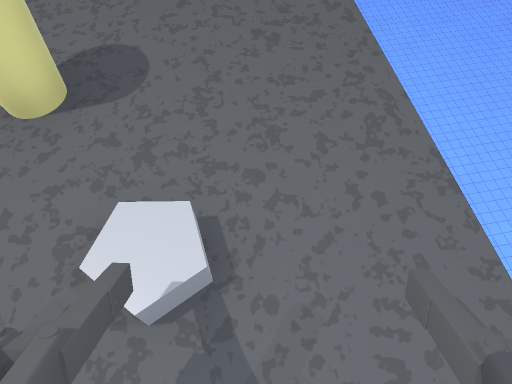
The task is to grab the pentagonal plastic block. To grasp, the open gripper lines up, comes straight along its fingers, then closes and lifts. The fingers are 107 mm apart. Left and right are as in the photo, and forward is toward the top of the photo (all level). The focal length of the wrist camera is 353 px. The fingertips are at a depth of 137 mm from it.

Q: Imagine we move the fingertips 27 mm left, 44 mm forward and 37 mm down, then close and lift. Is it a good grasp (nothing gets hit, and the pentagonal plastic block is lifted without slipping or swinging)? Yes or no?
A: No
